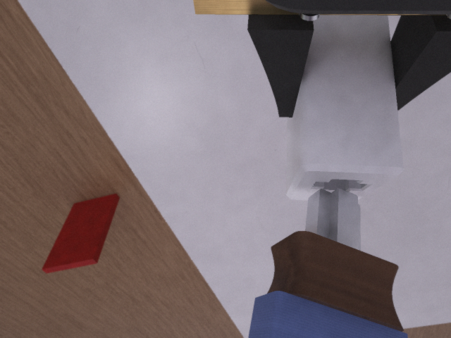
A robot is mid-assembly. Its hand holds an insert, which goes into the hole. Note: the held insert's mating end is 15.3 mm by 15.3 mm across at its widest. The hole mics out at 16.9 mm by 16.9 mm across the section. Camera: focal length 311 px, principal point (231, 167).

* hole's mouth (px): (339, 186)
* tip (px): (333, 200)
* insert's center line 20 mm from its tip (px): (331, 257)
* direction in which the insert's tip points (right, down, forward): [0.22, -0.80, 0.56]
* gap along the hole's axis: 5.2 mm
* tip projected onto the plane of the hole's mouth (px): (333, 185)

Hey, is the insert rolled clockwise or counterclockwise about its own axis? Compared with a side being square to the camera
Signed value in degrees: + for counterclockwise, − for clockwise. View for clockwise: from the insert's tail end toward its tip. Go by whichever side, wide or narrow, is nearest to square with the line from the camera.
-34

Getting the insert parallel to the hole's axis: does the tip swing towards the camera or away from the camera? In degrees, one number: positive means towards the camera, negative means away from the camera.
20

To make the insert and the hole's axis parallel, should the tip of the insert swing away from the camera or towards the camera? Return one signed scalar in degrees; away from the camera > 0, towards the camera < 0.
-20

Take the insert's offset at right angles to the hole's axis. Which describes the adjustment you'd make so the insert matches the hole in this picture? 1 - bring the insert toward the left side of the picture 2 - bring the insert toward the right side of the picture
2

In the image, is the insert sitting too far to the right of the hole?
No

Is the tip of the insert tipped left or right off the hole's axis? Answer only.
right

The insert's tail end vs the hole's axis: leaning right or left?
left

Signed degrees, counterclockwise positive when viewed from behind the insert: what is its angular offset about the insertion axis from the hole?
-21
